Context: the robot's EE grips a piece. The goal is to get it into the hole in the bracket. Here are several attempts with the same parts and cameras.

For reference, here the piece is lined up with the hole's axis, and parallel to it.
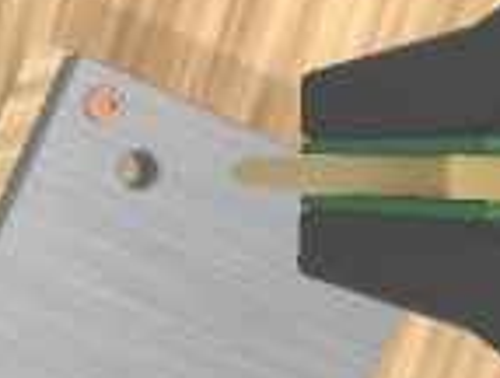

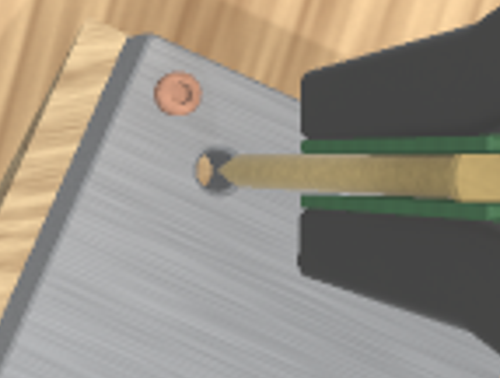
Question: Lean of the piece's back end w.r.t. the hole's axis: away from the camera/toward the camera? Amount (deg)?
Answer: 0.0°
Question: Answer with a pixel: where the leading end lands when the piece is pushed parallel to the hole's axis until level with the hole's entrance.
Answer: [216, 170]

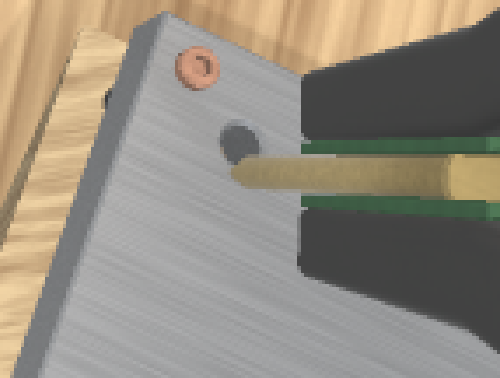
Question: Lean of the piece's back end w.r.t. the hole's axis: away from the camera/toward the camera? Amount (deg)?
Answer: Toward, 12.7°
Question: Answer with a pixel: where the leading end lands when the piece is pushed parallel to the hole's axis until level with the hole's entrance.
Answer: [229, 172]

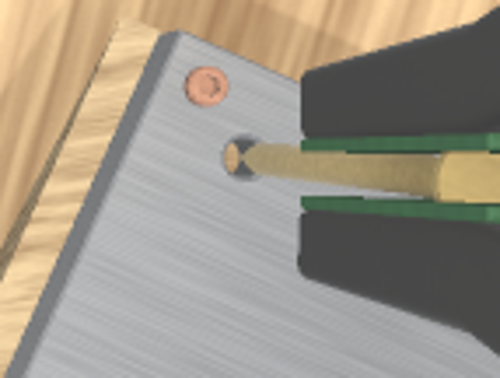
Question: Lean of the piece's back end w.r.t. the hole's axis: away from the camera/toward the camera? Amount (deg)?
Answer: Toward, 2.4°
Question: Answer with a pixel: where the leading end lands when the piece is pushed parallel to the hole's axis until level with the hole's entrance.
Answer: [196, 157]

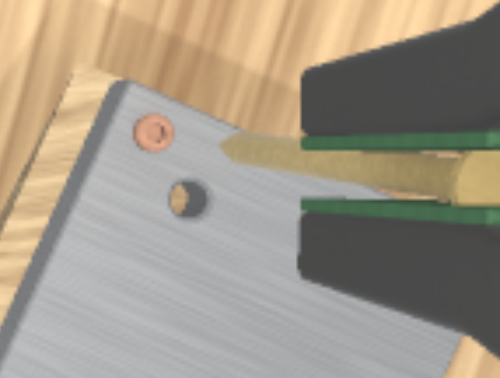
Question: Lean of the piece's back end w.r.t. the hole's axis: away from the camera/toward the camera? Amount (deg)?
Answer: Away, 2.3°
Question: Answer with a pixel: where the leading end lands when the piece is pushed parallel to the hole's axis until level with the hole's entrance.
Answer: [141, 146]

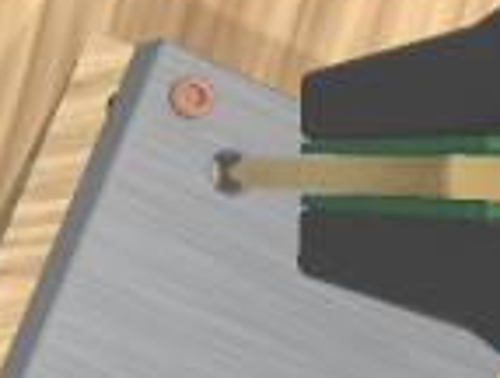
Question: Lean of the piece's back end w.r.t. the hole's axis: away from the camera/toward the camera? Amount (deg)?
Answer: Toward, 6.0°
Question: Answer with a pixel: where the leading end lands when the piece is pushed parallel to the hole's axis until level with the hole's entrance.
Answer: [208, 173]

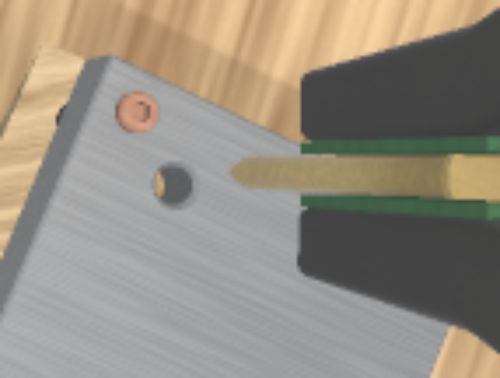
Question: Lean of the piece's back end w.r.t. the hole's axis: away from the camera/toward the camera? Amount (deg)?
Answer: Toward, 7.1°
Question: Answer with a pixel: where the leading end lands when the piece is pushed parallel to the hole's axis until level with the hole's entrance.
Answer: [182, 173]

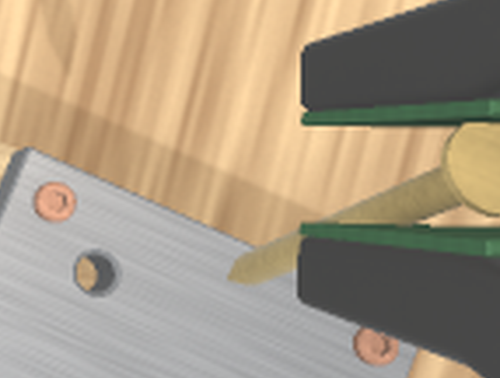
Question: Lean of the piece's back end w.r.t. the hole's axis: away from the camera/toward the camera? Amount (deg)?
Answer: Away, 1.3°
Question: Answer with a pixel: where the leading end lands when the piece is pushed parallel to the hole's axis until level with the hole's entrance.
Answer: [174, 281]
